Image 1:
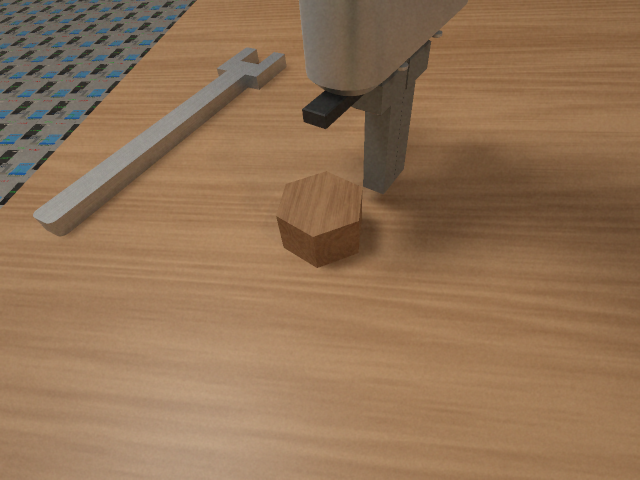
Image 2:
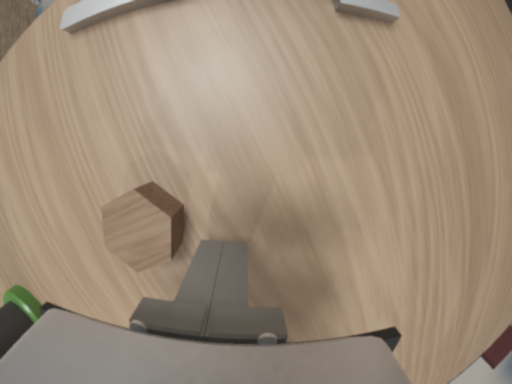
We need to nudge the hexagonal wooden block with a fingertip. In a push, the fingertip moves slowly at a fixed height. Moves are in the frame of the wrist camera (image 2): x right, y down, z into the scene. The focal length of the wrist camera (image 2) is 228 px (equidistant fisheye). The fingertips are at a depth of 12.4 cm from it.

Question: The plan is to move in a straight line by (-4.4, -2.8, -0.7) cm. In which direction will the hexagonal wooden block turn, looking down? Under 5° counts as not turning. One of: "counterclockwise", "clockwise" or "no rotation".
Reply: counterclockwise
